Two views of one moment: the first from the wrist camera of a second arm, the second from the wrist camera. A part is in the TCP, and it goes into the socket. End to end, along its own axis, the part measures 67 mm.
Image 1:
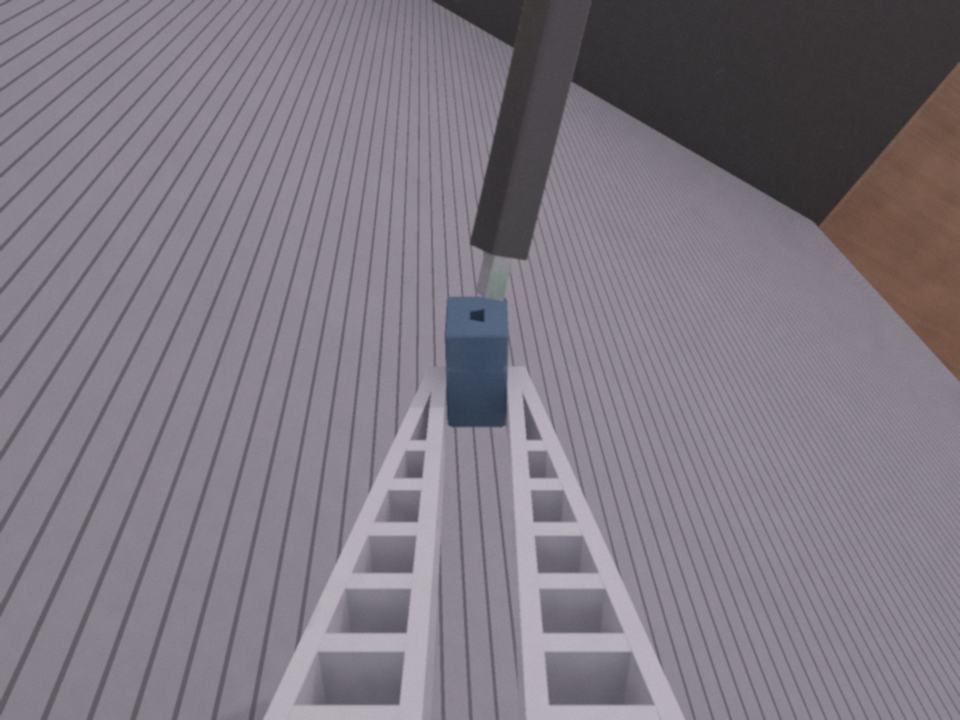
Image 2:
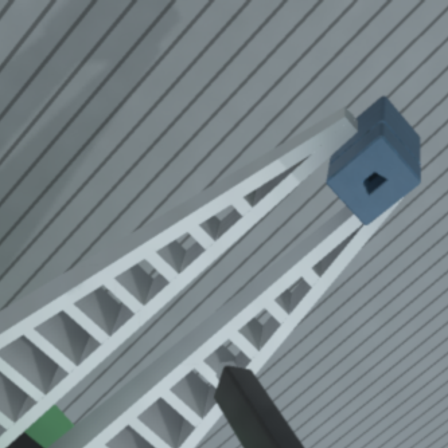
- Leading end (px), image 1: [487, 295]
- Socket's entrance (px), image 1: [476, 315]
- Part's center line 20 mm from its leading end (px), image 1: [522, 149]
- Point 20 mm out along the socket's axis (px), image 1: [476, 222]
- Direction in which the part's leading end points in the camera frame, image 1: [-0.22, 0.94, 0.26]
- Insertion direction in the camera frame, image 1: [0.00, 0.80, 0.59]
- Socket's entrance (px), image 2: [373, 182]
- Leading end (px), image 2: [223, 370]
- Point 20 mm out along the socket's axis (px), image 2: [370, 227]
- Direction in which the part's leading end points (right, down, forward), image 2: [-0.35, -0.52, 0.78]
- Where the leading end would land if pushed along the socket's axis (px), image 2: [242, 299]
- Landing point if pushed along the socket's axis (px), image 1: [486, 443]
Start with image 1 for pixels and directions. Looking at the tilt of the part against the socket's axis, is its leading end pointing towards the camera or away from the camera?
Towards
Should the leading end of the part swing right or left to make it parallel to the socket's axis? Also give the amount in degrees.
13° right
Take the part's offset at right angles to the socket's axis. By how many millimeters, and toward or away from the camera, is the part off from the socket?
36.8 mm toward the camera.
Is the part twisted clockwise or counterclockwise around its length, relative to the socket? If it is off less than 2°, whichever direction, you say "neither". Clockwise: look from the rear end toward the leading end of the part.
Counterclockwise
